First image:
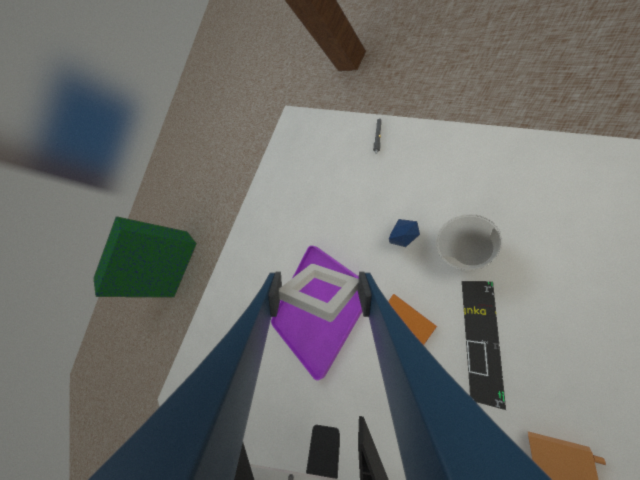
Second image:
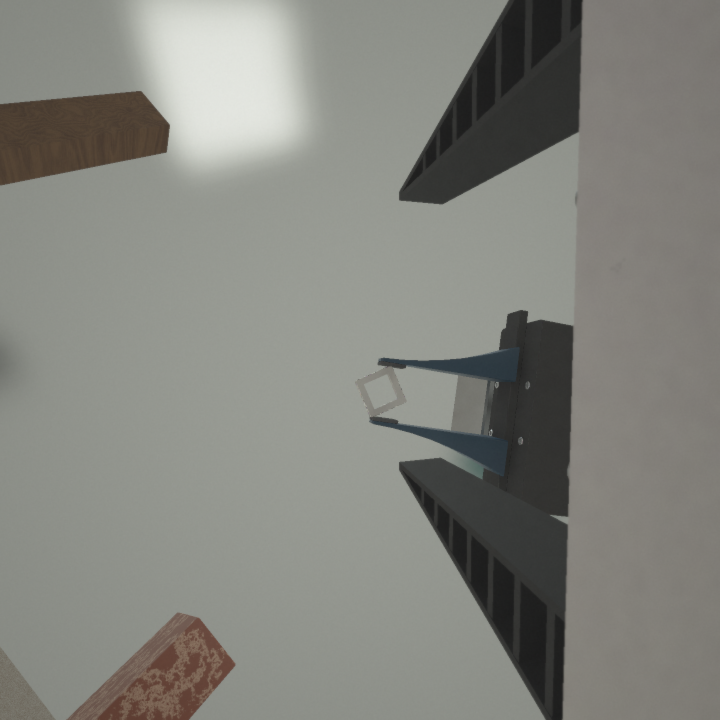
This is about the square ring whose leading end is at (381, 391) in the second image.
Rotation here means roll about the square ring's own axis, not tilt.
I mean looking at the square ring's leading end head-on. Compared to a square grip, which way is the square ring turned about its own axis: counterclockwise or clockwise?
Counterclockwise

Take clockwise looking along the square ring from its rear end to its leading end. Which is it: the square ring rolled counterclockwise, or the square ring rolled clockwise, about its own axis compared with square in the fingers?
Clockwise

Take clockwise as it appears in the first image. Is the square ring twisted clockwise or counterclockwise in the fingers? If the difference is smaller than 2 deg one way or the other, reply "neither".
Clockwise
